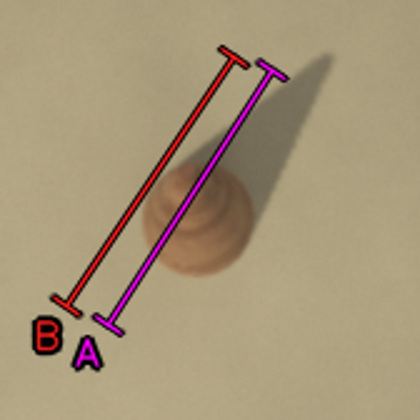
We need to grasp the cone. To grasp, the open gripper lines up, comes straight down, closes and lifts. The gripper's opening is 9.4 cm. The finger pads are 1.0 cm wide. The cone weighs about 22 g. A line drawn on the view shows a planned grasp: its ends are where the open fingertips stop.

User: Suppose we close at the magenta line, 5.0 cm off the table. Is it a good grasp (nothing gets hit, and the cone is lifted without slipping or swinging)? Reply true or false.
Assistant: true
